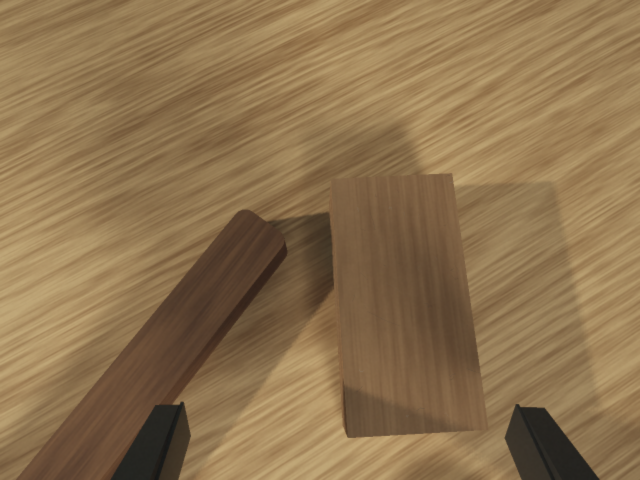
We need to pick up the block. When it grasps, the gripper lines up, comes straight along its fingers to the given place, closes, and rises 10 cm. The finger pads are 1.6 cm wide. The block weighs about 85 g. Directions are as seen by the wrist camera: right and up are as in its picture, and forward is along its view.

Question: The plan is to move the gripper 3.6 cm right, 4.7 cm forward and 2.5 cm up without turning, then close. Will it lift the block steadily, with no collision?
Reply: Yes

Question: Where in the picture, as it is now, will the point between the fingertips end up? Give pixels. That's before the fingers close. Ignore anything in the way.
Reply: [428, 313]
